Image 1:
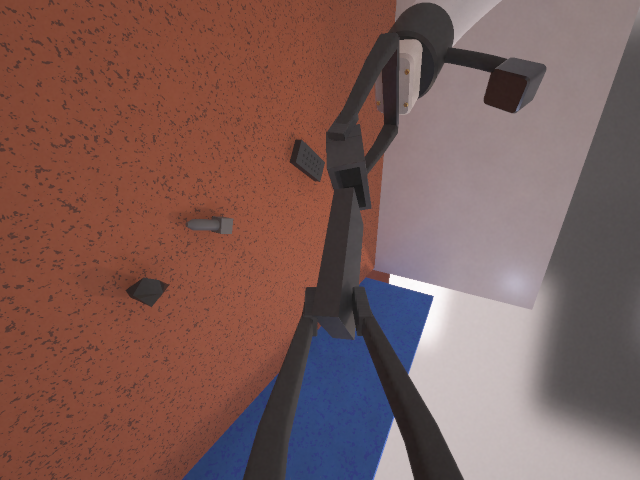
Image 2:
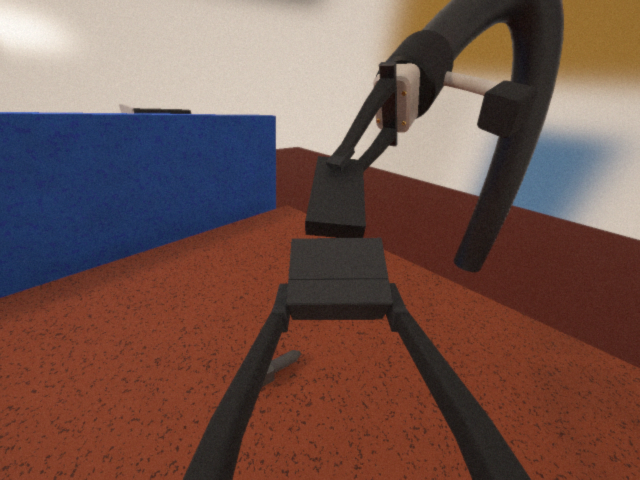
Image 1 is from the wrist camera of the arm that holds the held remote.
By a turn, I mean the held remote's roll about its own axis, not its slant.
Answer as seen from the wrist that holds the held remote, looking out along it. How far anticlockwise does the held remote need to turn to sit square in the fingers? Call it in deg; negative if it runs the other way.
-17
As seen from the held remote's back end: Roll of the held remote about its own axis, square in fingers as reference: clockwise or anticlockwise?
Anticlockwise
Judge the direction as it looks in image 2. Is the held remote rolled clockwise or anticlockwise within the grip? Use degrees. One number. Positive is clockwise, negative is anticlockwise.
+17
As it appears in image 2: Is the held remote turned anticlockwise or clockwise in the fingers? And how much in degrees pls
17° clockwise
